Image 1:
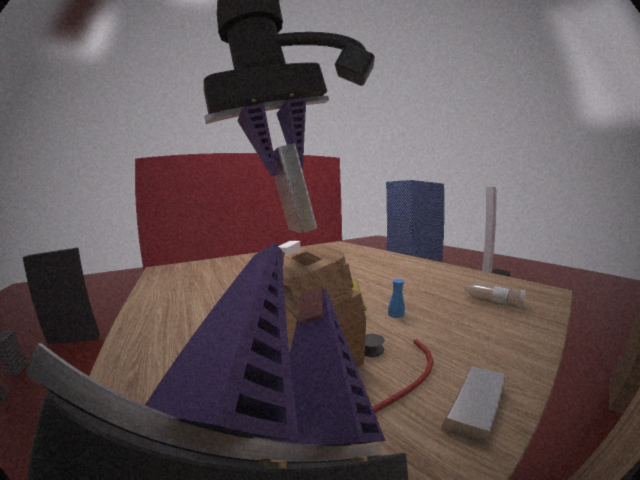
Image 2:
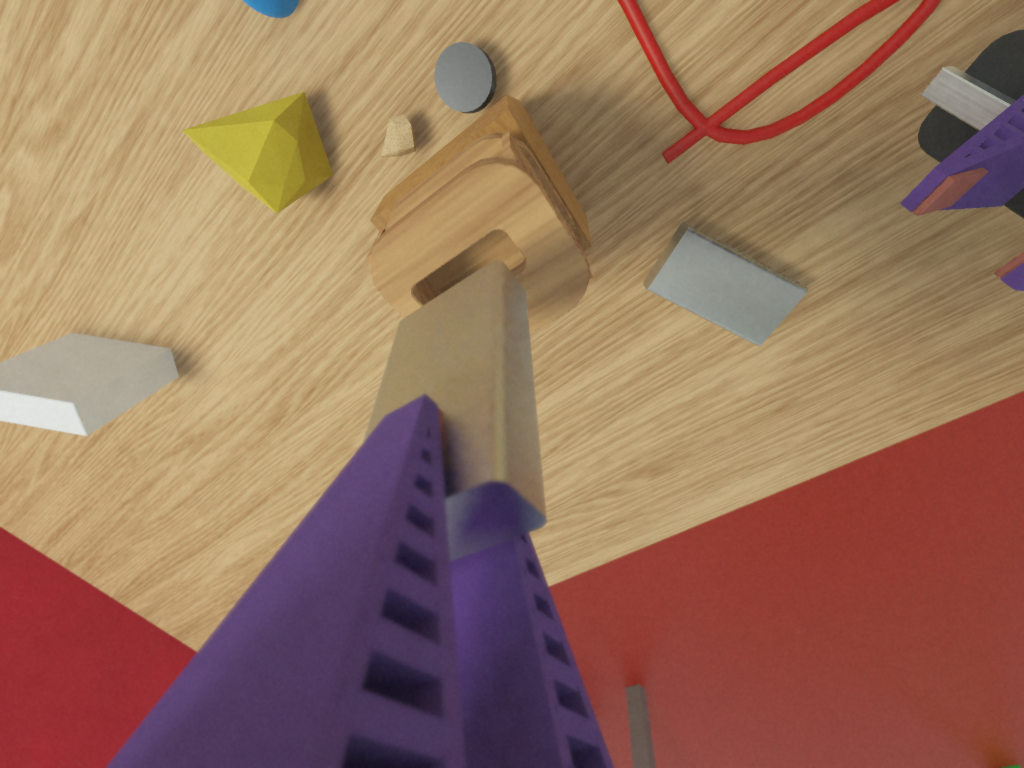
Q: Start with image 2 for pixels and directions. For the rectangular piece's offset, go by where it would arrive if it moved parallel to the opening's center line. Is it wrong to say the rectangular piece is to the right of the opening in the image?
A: Yes
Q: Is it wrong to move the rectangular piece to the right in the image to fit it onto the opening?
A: No
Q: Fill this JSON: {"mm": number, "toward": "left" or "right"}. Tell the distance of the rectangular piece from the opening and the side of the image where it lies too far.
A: {"mm": 1.1, "toward": "left"}
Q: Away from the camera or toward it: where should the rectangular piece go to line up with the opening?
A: Away from it
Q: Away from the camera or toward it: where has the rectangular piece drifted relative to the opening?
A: Toward it
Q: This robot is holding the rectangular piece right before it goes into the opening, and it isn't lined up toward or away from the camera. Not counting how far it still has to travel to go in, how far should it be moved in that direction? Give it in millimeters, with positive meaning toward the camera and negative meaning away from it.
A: -4.4 mm
